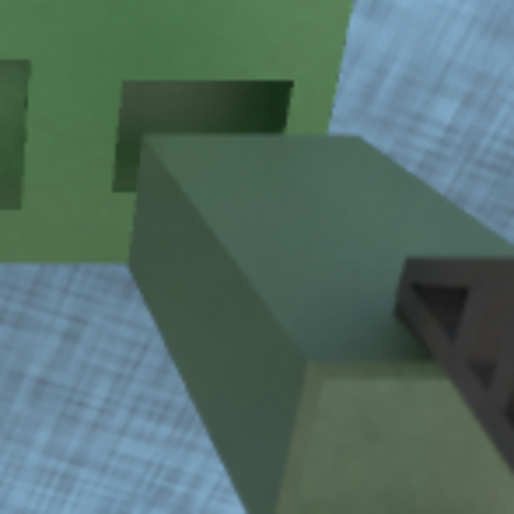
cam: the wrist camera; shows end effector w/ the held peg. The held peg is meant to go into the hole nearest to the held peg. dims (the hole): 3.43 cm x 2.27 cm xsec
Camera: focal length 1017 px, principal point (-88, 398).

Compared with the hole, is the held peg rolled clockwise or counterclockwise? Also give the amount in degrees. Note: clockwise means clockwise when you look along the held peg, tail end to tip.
0 degrees

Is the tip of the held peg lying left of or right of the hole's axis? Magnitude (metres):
left, 0.0055 m

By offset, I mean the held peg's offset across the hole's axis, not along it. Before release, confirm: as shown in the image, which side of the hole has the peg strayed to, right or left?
Left

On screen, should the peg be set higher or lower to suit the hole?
lower
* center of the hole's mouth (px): (200, 137)
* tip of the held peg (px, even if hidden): (236, 200)
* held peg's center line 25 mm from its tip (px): (285, 257)
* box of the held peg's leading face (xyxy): [134, 140, 345, 258]
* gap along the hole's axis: 0.0461 m
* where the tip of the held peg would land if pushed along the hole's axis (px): (174, 130)
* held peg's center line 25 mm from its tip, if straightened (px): (285, 255)
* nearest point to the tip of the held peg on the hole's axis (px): (269, 209)
